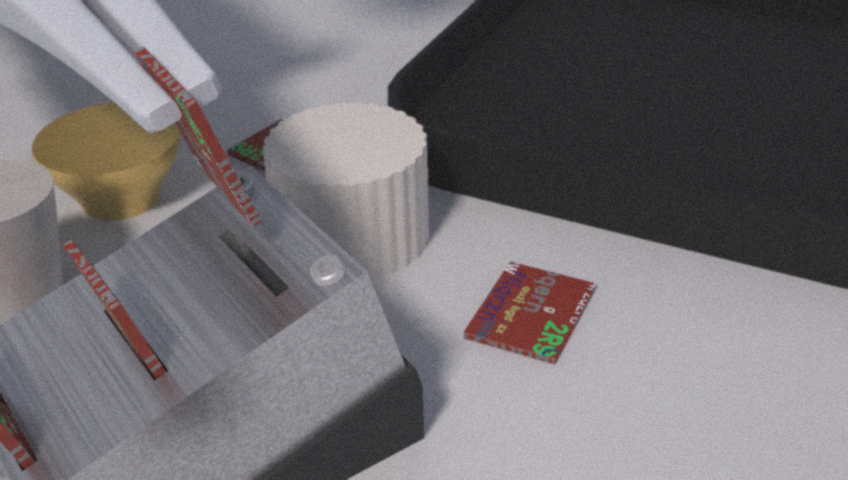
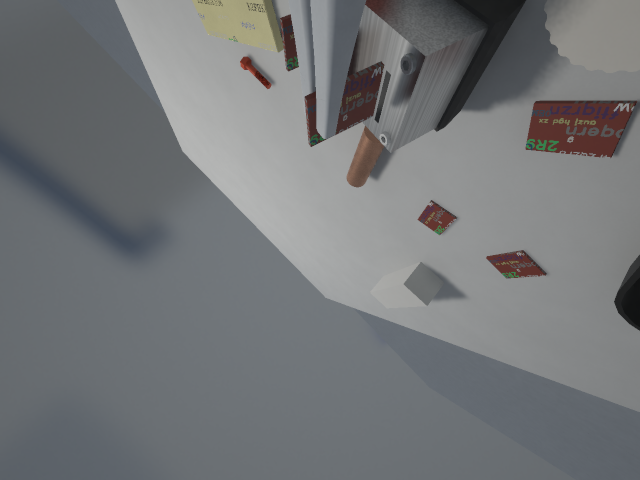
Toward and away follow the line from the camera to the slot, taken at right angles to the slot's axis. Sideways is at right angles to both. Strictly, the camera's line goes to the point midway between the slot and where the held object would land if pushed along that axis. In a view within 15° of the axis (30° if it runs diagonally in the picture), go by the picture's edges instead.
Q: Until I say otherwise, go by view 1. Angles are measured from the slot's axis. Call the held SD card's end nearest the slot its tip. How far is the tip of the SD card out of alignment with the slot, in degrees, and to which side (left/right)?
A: 2.1 degrees, right

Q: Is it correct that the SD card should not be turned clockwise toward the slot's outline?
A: Yes

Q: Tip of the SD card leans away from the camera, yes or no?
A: Yes

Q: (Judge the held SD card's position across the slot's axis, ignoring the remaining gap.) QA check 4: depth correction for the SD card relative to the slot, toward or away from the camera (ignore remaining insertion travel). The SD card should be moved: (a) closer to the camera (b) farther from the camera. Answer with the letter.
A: a
